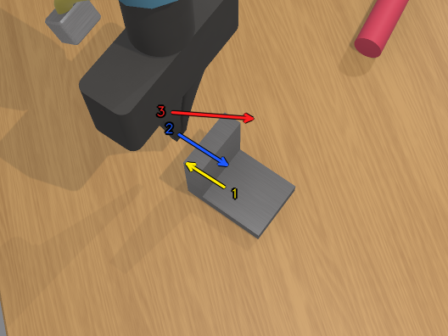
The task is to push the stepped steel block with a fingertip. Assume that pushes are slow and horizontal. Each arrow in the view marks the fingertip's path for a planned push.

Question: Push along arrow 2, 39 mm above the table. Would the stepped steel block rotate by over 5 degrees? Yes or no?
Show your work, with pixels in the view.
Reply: The push goes from (179, 134) to (226, 164).
In the view, it goes mostly right.
The center of mass is at (227, 171). Projected to the push's height, it's at (227, 164).
The push's line passes through the center of mass.
Pushing right, through the center of mass, slides it with almost no turn.
Answer: No
